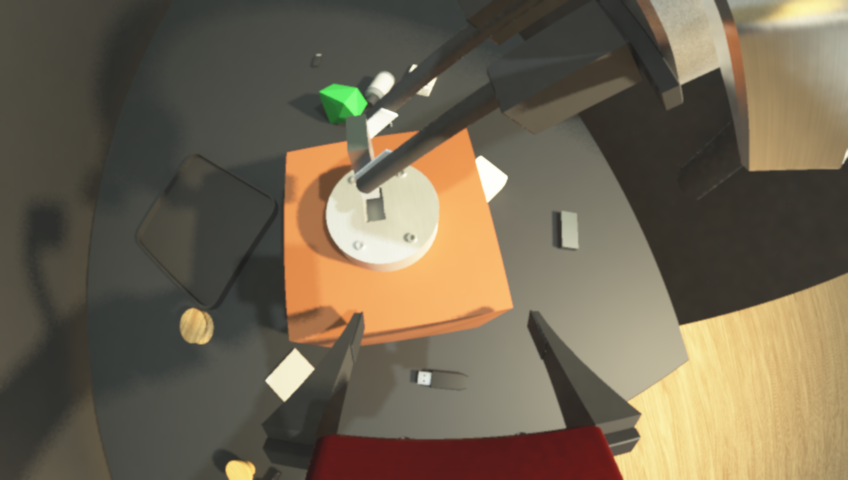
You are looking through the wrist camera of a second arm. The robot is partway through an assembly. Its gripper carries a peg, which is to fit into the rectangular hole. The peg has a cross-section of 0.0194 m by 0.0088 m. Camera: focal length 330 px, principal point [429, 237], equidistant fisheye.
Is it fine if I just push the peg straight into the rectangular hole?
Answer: Yes. It's lined up and straight, so guide it straight in.
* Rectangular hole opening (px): [373, 203]
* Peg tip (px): [369, 182]
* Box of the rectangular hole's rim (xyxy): [362, 186, 385, 222]
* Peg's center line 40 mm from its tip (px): [357, 135]
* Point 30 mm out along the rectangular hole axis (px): [366, 177]
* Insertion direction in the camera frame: [-0.03, 0.35, 0.93]
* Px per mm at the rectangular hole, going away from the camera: 1.5
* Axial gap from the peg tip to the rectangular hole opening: 25 mm
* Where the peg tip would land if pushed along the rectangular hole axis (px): [375, 203]
